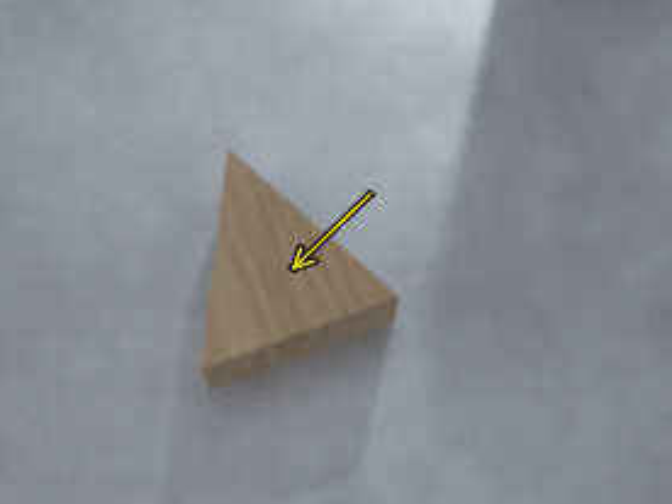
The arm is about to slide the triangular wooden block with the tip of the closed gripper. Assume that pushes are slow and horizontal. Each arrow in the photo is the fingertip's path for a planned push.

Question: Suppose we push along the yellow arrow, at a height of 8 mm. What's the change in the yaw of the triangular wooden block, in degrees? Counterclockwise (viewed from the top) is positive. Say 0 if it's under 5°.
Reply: 0
